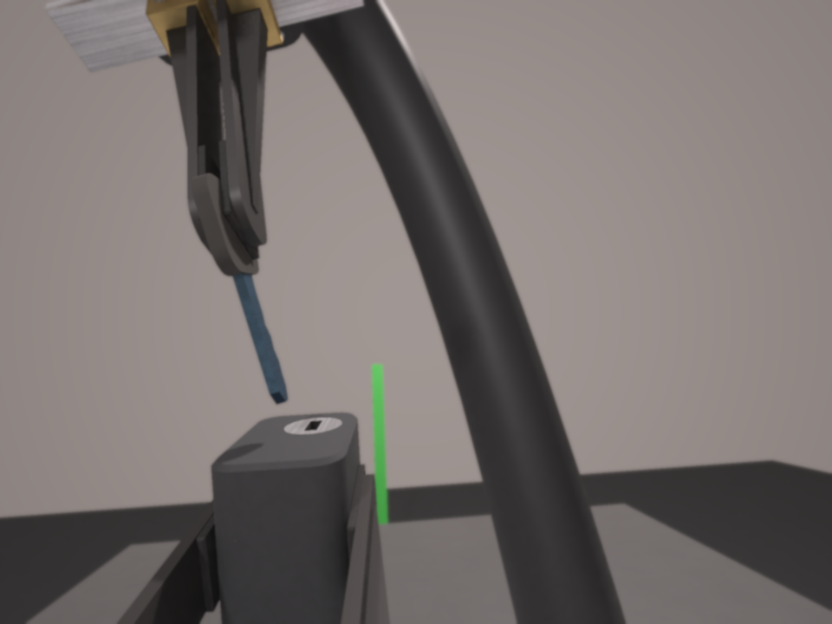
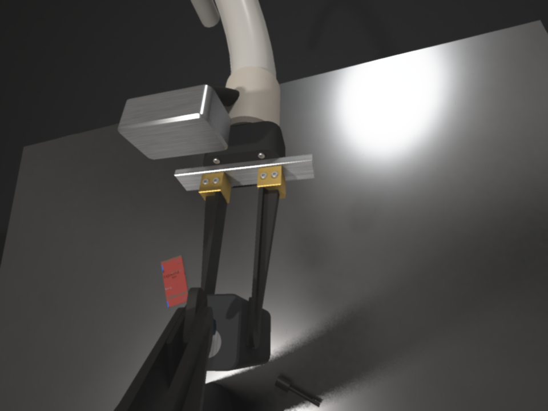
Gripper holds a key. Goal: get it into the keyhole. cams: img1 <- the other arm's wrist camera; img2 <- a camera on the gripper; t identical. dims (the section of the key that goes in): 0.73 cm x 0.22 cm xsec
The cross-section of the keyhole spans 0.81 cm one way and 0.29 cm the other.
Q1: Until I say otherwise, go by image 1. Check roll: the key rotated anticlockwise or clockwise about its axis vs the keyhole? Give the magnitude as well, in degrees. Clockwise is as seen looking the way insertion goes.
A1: 2° anticlockwise

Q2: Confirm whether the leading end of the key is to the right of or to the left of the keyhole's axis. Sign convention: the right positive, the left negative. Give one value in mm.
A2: -6.5

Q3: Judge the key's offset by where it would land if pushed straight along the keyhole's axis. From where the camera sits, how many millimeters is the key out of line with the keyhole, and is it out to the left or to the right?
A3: 6.5 mm, to the left

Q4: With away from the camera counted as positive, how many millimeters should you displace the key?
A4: 4.4 mm

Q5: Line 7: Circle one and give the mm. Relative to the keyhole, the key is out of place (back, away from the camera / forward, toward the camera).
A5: Forward, toward the camera, 4.4 mm

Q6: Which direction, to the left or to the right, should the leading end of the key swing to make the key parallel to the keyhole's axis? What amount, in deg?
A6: 13° left

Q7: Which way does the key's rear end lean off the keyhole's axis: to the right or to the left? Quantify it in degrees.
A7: 13° left
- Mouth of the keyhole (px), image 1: [313, 425]
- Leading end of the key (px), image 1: [282, 402]
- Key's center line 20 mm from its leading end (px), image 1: [255, 315]
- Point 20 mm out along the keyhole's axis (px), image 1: [308, 340]
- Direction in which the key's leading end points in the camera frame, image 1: [0.28, 0.96, 0.06]
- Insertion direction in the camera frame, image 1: [0.05, 1.00, 0.03]
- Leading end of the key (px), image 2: [214, 329]
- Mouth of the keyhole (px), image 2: [208, 342]
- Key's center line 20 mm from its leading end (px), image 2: [206, 325]
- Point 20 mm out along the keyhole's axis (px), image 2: [190, 342]
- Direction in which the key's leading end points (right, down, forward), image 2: [-0.03, 0.46, 0.89]
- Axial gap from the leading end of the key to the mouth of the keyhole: 7.3 mm
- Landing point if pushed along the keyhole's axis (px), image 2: [219, 330]
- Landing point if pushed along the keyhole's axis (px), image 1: [284, 434]

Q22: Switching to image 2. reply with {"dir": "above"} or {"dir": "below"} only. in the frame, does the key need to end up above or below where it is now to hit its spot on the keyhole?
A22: {"dir": "below"}

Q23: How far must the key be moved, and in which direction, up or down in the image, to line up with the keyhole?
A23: 6.2 mm down
